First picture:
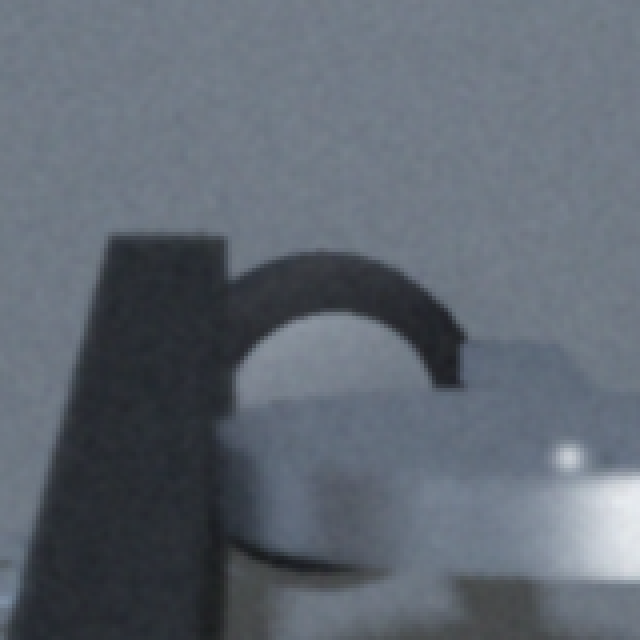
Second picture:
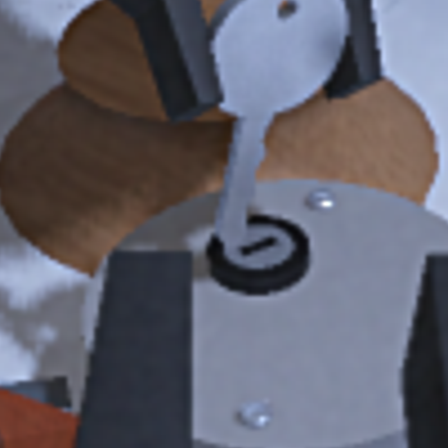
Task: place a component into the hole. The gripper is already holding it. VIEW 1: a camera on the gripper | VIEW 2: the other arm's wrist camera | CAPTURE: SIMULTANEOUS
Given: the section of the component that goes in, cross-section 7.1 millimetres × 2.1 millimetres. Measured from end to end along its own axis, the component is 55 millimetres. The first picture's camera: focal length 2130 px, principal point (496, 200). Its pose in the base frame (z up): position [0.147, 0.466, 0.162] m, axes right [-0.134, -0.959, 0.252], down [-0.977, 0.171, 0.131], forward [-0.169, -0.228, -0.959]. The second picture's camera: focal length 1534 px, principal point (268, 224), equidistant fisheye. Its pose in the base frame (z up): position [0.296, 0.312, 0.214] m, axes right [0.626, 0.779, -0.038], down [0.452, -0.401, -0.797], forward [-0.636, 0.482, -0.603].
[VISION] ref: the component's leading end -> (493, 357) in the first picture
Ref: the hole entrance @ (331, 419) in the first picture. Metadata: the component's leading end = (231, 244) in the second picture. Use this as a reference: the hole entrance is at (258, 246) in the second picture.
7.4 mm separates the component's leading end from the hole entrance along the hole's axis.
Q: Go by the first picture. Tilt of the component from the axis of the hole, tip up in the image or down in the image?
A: down
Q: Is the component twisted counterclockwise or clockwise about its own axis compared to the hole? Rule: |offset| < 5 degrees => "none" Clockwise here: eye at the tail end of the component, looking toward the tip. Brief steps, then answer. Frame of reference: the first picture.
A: Across its tip, its midline runs from (474, 357) to (511, 357)
Matched to the hole, that would run from (474, 357) to (511, 356)
So it's rolled about 2° clockwise
Answer: none
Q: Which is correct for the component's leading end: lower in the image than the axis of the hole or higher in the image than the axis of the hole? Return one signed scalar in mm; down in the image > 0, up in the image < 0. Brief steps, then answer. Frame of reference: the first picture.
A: Tip at (493, 357), hole at (331, 419)
Gap along the axis ≈ 7.4 mm
Pushed straight in, it lands at (463, 333)
Its miss has a component of 78.8 px up in the image
Scale that way ≈ 15.97 px/mm
Offset = 78.8 / 15.97 = 4.9 mm
Answer: -4.9
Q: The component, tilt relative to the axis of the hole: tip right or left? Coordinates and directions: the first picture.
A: right
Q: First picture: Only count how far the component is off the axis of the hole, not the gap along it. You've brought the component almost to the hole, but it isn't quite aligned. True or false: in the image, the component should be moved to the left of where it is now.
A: True
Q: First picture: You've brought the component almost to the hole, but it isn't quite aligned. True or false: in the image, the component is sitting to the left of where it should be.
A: False
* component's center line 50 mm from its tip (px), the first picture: (579, 502)
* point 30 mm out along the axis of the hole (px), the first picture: (443, 564)
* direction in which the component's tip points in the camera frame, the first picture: [-0.06, -0.03, 1.00]
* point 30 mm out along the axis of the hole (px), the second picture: (251, 112)
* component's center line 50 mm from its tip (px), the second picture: (282, 5)
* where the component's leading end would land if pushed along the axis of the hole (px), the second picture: (233, 275)
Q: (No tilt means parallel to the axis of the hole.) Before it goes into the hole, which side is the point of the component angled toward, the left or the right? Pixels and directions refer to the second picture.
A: It's angled toward the left.
